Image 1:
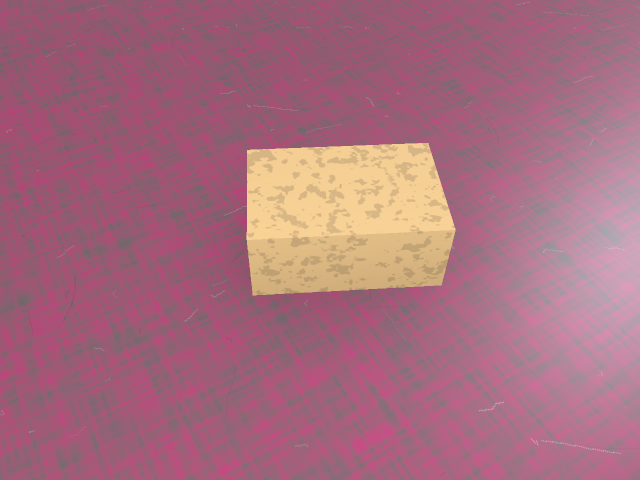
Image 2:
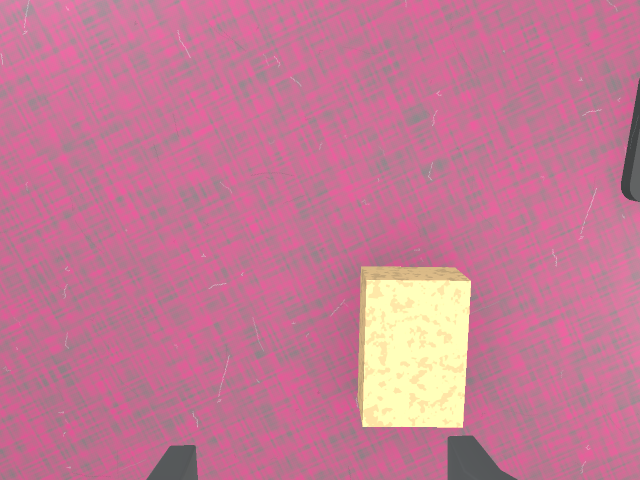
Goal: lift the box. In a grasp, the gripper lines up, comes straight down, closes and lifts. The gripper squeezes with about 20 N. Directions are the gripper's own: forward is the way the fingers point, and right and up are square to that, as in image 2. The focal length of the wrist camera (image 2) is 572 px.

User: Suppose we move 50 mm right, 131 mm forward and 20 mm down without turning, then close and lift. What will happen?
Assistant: It's held firmly, and lifts cleanly.

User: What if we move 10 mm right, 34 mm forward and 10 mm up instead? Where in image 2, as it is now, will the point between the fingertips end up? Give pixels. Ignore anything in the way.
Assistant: (350, 386)

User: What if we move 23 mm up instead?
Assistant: (320, 394)

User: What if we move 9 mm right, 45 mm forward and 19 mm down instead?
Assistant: (347, 450)

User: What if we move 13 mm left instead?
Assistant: (274, 477)
